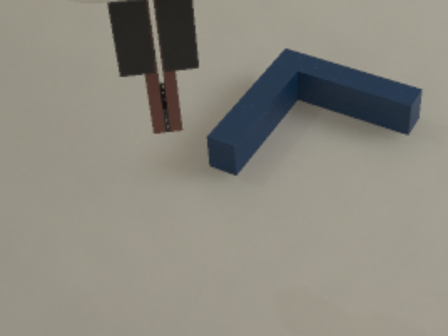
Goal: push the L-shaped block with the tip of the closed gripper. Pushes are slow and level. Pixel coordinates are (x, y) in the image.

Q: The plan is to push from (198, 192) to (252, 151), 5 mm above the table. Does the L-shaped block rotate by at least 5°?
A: No
